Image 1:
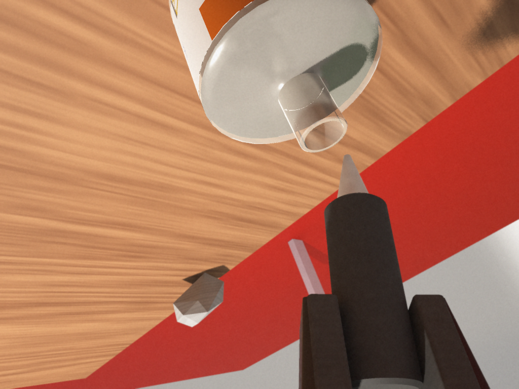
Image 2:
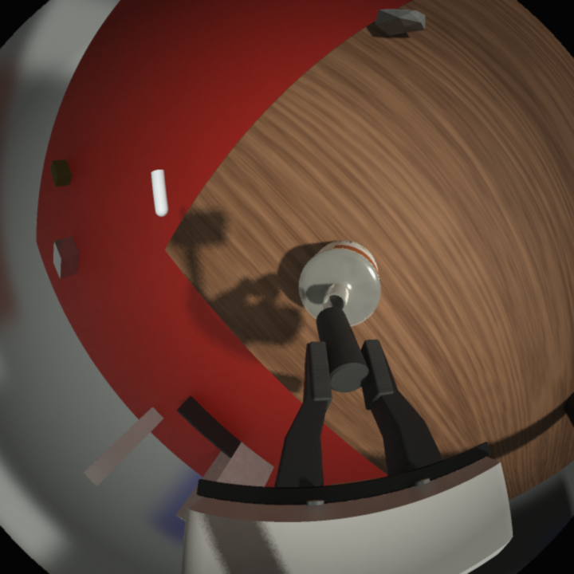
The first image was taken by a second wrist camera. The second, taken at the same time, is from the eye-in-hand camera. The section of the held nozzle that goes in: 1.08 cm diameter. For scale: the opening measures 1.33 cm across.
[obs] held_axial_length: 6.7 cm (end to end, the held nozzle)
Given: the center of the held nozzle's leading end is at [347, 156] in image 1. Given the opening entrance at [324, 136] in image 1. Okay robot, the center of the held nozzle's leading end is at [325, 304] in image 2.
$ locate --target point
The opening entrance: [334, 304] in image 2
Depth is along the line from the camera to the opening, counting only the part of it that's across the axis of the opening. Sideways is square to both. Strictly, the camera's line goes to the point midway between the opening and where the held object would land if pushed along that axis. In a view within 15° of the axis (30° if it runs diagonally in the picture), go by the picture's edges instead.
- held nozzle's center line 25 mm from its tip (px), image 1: [357, 225]
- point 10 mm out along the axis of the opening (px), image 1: [337, 160]
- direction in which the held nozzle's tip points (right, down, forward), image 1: [0.01, -0.82, 0.57]
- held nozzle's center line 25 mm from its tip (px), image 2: [332, 325]
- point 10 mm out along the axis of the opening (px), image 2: [332, 310]
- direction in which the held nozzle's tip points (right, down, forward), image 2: [0.01, -0.40, 0.92]
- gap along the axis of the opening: 7.9 mm
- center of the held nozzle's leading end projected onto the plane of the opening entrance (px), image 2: [327, 299]
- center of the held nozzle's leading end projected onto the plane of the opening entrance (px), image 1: [336, 138]
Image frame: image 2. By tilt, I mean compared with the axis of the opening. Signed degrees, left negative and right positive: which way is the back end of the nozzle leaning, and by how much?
+19°
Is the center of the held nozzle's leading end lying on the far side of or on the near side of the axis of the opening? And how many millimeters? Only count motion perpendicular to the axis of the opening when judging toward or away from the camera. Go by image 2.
1.5 mm to the near side
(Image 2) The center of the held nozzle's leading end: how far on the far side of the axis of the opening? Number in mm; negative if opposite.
-1.5
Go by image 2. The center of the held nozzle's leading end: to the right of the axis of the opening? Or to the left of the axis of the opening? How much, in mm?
5.3 mm left
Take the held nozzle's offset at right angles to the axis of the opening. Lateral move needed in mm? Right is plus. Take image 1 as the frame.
-3.2 mm
